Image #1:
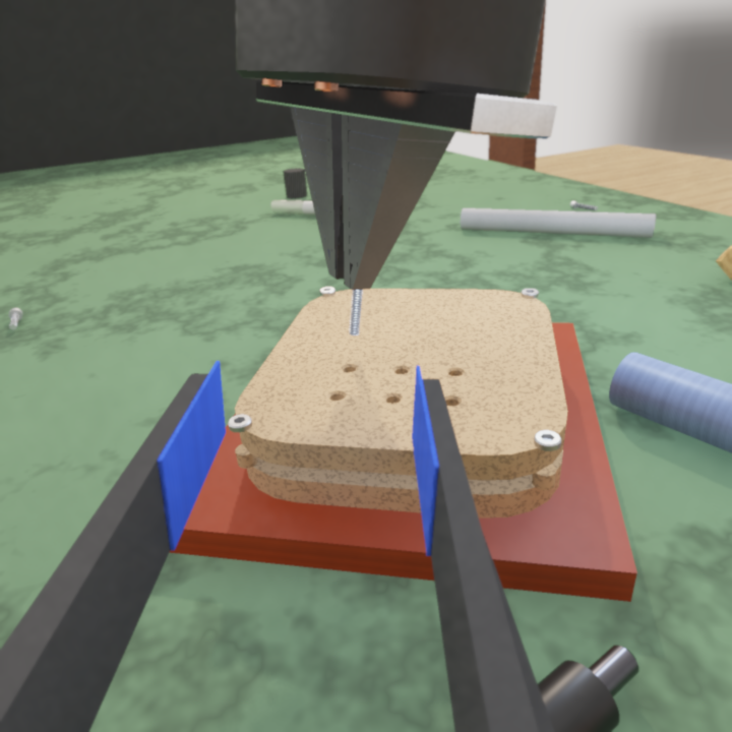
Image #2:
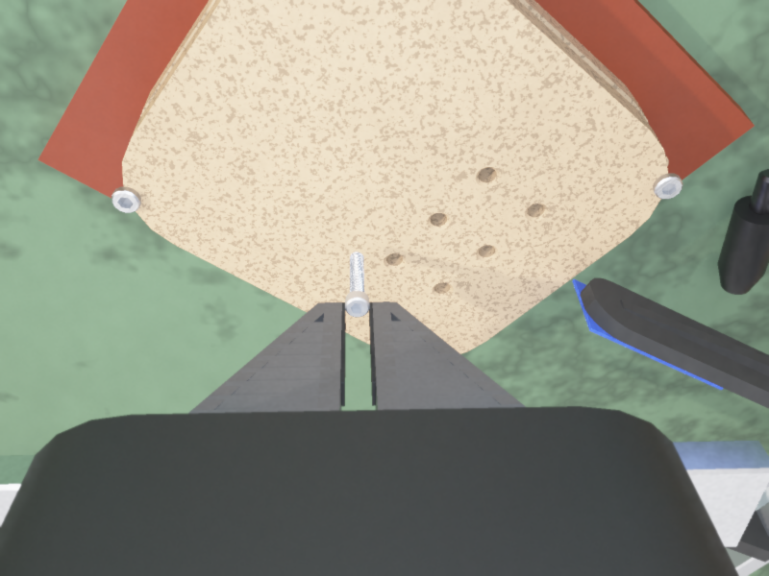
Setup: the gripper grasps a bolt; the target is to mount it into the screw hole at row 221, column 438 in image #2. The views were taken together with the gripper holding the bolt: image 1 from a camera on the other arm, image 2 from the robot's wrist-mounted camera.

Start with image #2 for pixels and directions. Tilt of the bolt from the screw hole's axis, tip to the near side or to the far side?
Far side
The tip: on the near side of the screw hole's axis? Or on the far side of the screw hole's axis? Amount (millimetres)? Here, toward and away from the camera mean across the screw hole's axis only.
Far side, 3.9 mm
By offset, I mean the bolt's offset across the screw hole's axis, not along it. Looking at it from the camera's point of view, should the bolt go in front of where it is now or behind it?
front
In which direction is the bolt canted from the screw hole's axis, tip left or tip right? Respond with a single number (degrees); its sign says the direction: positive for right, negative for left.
-1
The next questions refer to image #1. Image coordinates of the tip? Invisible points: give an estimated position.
[354, 334]
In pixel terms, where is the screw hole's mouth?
[401, 369]
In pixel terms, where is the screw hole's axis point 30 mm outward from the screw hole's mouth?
[396, 264]
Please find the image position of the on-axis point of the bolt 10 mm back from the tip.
[356, 301]
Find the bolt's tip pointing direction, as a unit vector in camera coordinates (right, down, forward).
[-0.08, 0.91, 0.41]
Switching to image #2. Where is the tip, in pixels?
[356, 257]
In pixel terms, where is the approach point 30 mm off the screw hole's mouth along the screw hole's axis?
[452, 325]
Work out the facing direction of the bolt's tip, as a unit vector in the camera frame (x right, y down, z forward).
[-0.04, -0.58, 0.81]
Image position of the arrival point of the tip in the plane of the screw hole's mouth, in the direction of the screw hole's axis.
[356, 240]
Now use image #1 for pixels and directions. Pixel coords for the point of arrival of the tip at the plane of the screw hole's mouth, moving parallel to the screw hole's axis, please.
[355, 350]
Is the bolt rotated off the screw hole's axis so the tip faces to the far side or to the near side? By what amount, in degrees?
Near side, 4 degrees
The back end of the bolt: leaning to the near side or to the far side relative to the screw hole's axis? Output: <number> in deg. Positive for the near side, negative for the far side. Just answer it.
-4
